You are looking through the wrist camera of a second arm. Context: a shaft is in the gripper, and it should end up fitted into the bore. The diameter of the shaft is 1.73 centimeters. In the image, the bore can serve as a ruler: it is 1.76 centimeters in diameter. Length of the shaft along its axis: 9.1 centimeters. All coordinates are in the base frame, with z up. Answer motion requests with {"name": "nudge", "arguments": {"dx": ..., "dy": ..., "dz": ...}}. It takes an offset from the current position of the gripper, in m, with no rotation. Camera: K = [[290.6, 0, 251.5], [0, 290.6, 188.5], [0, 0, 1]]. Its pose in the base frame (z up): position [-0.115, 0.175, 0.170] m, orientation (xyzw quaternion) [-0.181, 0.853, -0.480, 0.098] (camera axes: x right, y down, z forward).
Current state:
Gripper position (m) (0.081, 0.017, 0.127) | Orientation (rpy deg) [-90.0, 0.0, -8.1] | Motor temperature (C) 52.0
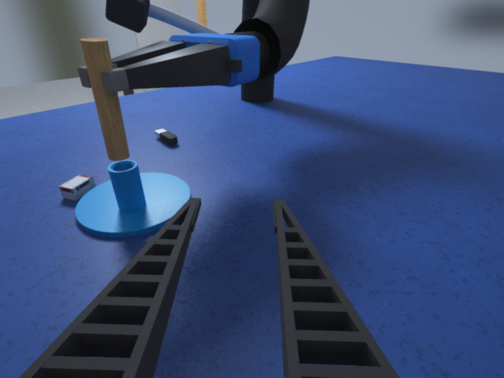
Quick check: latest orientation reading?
[-90.0, 0.0, -8.1]
